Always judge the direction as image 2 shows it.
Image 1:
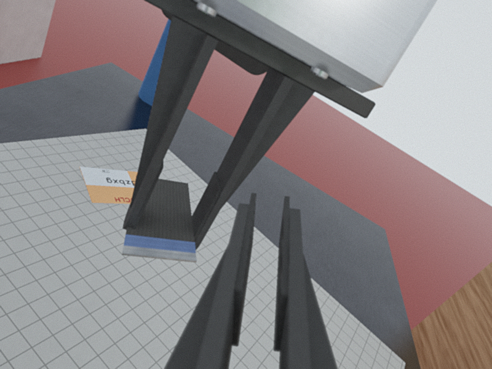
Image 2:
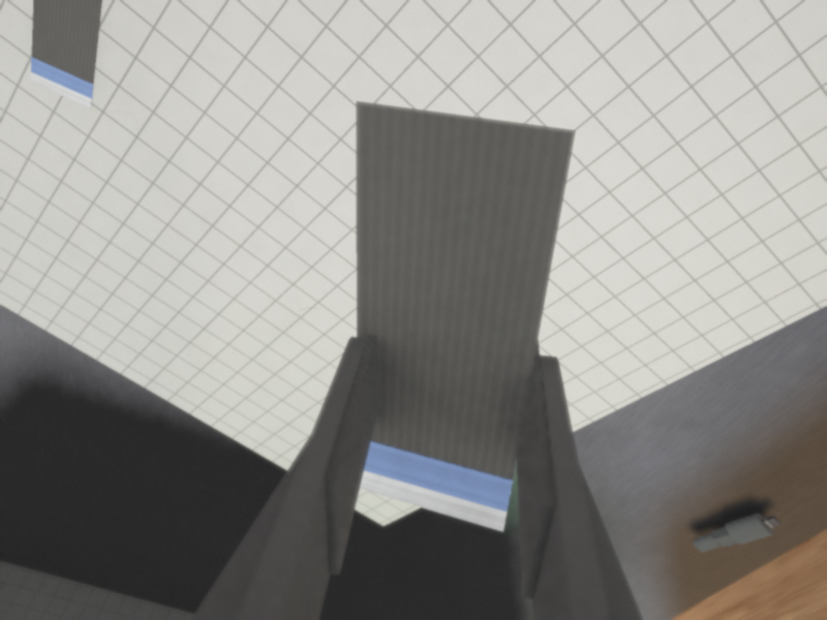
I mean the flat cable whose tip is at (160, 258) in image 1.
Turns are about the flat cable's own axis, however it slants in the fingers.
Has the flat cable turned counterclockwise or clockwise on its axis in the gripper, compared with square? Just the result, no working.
clockwise

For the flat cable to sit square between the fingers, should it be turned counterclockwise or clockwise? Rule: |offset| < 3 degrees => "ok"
counterclockwise
